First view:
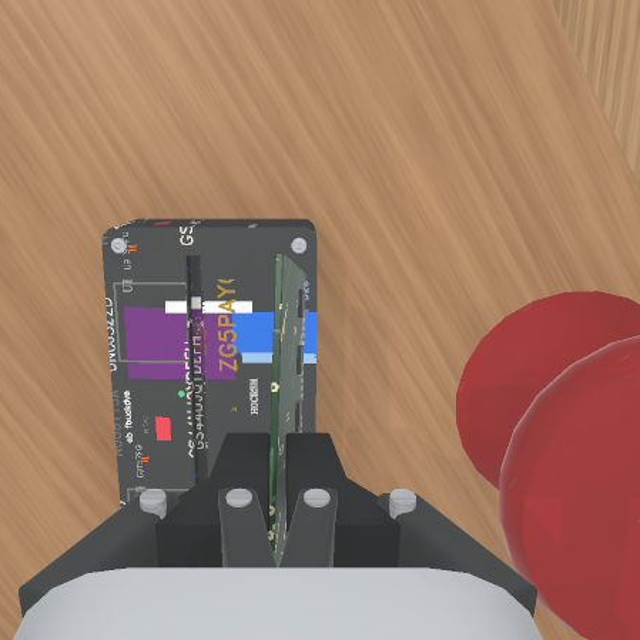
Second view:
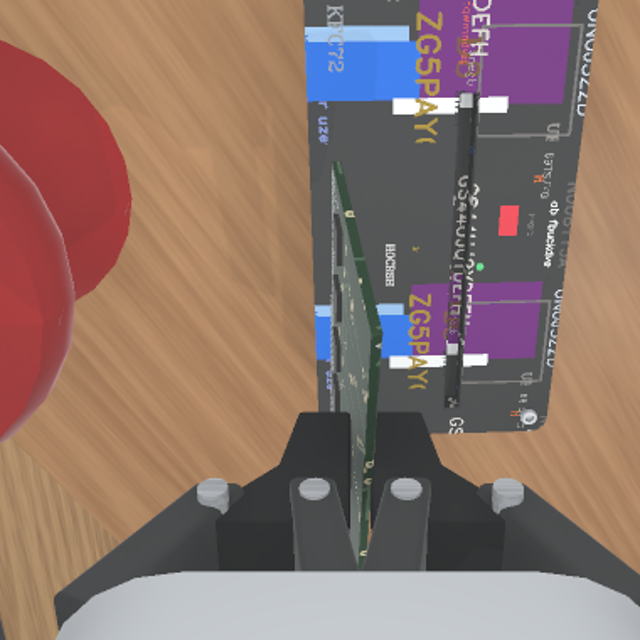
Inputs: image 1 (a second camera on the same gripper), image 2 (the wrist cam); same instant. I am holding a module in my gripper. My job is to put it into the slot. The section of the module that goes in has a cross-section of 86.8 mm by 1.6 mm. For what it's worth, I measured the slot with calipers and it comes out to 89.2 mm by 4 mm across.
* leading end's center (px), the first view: [298, 433]
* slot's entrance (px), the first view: [197, 393]
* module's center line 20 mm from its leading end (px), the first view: [288, 447]
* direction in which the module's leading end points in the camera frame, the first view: [0.15, 0.06, 0.99]
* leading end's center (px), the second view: [334, 328]
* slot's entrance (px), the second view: [459, 266]
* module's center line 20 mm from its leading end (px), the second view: [347, 400]
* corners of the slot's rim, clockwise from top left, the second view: [461, 94], [477, 93], [458, 408], [444, 408]
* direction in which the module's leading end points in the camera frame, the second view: [-0.15, -0.64, 0.76]
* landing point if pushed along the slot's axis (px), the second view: [333, 271]
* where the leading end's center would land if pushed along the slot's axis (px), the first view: [299, 392]
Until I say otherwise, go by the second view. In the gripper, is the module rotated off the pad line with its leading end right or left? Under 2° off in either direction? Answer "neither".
left
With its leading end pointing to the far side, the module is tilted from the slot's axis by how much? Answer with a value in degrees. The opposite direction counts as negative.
-17.2
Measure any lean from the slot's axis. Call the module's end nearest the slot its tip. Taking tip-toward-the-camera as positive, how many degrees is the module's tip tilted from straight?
17.2 degrees
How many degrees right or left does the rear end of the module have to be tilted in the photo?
3.2° left.
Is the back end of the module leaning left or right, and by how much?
Right, 3.2°
